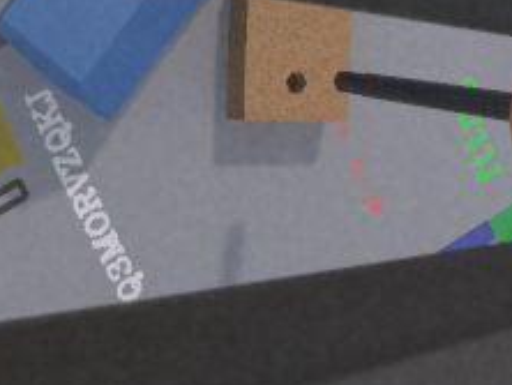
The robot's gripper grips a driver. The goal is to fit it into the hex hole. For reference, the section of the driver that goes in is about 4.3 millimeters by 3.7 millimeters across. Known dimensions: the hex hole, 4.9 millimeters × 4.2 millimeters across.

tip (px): (342, 81)
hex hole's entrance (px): (296, 82)
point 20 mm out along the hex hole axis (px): (332, 83)
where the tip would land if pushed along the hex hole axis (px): (292, 81)
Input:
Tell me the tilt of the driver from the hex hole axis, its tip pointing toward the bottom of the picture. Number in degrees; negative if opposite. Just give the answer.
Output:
-3.7
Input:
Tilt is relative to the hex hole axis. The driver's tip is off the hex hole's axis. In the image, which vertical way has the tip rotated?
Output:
Up
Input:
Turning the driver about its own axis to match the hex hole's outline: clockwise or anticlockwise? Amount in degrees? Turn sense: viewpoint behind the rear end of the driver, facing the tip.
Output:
Can't tell exactly from this view: somewhere between 25.0 degrees clockwise and 4.0 degrees anticlockwise. A closer look or another angle would help.
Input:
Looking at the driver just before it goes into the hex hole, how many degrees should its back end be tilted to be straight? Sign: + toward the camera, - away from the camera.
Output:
+2.7°
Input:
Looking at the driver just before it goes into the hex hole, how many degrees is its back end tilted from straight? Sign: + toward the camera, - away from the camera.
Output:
-2.7°
